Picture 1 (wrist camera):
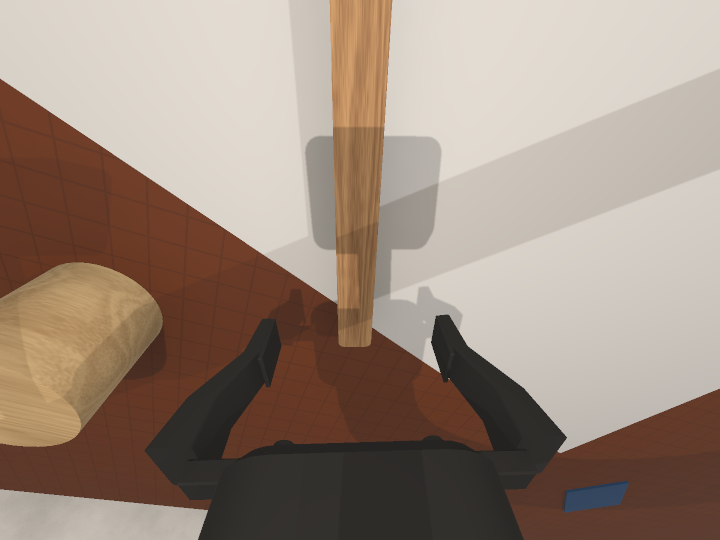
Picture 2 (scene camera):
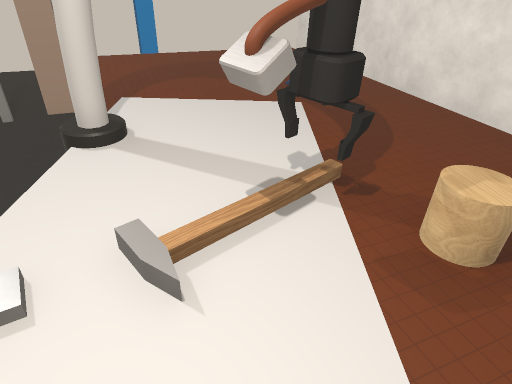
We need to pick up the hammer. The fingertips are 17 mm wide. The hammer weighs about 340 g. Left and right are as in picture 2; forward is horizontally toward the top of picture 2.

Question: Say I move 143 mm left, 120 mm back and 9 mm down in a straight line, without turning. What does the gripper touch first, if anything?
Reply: Nothing
